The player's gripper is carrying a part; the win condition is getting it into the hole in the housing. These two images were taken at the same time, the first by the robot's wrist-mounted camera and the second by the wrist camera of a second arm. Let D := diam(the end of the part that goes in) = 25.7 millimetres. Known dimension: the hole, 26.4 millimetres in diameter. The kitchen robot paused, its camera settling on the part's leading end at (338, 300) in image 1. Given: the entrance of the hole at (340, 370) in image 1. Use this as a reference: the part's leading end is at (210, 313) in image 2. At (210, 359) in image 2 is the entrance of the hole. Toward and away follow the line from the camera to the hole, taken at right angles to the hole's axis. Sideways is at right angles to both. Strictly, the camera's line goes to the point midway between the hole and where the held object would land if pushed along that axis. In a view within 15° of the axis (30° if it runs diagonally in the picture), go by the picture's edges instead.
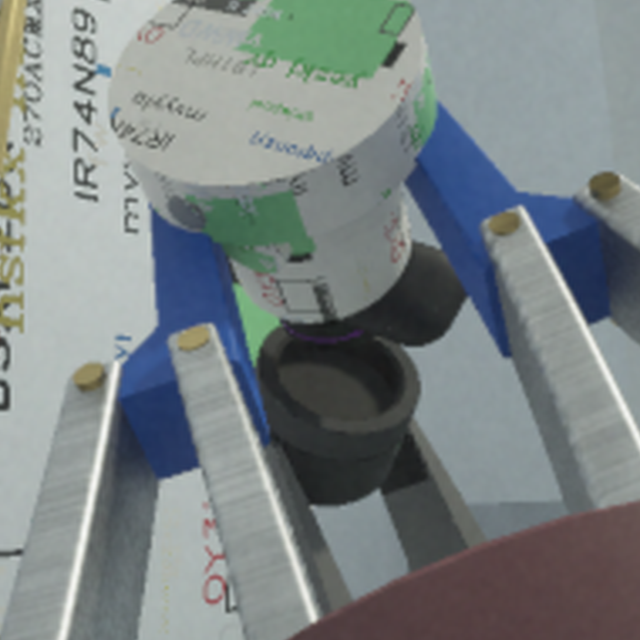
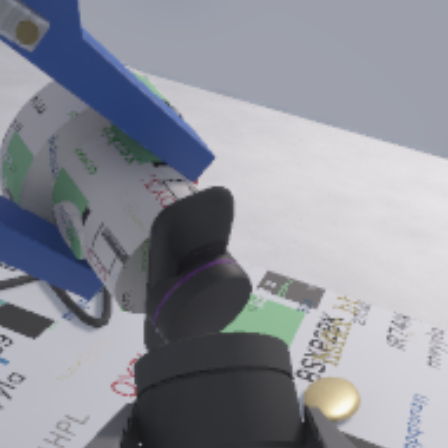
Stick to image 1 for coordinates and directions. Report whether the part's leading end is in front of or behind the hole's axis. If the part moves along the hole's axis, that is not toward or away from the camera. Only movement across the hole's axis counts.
Behind

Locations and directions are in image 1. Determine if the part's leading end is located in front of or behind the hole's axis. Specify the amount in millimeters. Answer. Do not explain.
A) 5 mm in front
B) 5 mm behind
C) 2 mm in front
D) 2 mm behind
B

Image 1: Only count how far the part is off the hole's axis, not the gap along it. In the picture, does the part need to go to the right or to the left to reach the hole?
It needs to go to the right.

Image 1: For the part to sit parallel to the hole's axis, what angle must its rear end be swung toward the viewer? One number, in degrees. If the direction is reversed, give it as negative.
-19
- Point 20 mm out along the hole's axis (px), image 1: (364, 297)
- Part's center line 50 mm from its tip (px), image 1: (284, 128)
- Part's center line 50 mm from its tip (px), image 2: (110, 185)
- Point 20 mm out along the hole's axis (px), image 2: (199, 279)
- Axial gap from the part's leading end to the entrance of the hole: 14 mm
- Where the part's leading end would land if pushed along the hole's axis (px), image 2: (217, 366)
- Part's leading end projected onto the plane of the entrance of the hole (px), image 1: (323, 348)
